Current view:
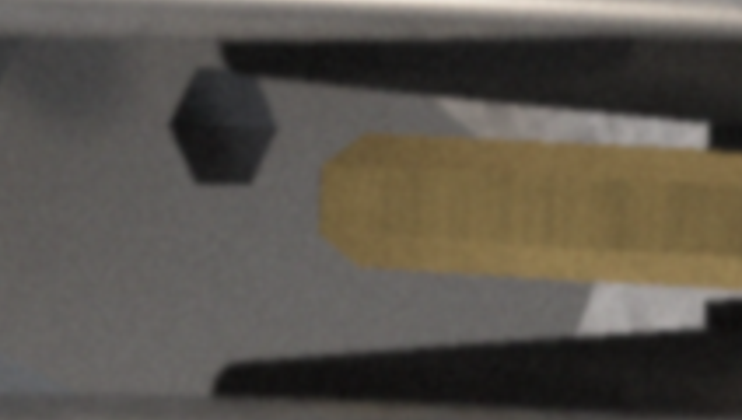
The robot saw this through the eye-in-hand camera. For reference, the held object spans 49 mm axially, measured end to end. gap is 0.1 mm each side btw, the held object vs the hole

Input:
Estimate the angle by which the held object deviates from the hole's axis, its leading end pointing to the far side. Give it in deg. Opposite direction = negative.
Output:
-4

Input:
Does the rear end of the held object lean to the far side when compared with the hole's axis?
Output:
yes

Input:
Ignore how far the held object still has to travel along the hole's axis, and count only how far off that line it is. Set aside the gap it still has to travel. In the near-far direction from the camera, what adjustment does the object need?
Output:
Move it farther from the camera.
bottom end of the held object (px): (355, 199)
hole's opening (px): (224, 126)
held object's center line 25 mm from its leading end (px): (701, 218)
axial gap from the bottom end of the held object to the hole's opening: 12 mm
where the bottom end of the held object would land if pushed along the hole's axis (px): (212, 193)
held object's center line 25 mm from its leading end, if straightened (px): (688, 214)
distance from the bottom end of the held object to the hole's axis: 5 mm
